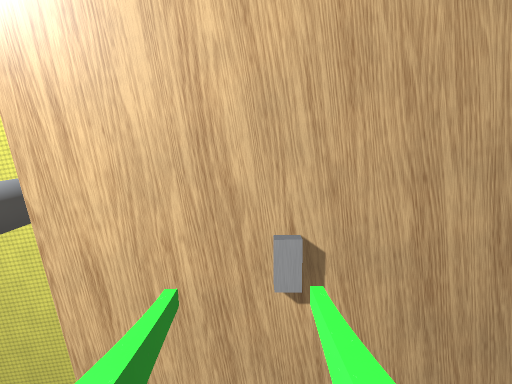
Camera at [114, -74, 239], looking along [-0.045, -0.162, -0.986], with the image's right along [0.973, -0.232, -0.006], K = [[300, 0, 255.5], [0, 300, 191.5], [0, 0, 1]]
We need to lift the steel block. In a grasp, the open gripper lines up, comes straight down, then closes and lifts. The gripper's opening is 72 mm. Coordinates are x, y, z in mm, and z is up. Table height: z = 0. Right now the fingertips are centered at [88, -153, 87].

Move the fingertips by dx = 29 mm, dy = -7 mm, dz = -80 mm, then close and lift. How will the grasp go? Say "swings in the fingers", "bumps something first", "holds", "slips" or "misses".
holds
